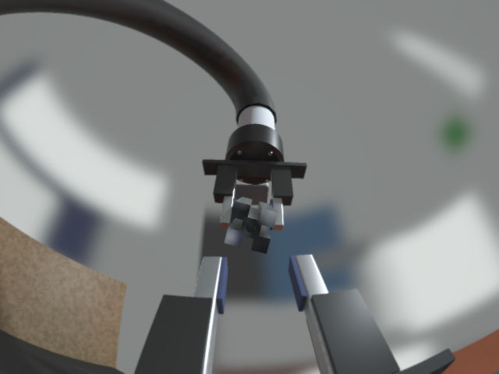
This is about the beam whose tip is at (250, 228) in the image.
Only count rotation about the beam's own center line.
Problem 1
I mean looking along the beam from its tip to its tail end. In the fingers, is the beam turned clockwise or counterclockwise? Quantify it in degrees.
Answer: clockwise, 13°
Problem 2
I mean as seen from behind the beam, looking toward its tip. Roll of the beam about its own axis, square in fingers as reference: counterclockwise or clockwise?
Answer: counterclockwise
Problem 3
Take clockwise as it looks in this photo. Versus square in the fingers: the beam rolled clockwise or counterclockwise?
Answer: clockwise
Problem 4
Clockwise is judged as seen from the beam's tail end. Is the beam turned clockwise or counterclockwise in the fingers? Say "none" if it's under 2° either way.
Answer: counterclockwise
